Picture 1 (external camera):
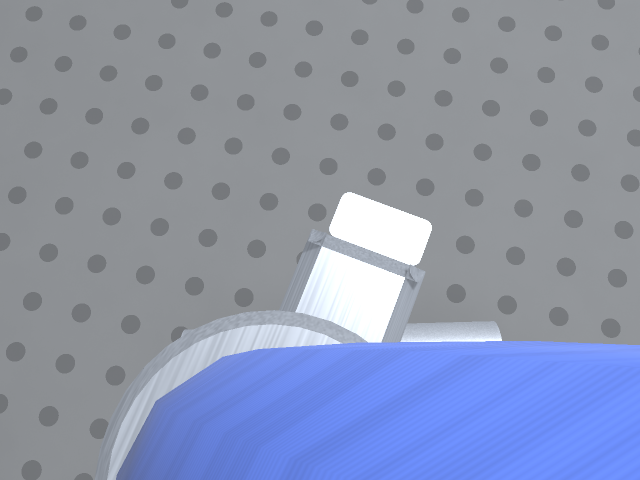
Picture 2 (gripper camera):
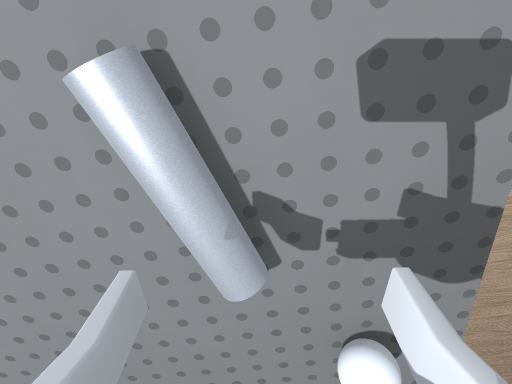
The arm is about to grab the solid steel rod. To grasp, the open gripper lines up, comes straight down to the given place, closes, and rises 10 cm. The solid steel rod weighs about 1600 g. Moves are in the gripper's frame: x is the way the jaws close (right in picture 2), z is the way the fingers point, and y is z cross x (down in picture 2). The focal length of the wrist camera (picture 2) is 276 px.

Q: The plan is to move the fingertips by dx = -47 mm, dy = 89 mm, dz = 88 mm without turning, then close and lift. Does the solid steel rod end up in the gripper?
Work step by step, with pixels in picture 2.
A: Open fingertips: [149, 280] and [264, 278]
Their height above the table: 9 mm
Way in: clear.
The fingers overlap it by 30 mm from their tips.
They meet a corner or a slope.
That's too steep for friction to hold.
Answer: No.
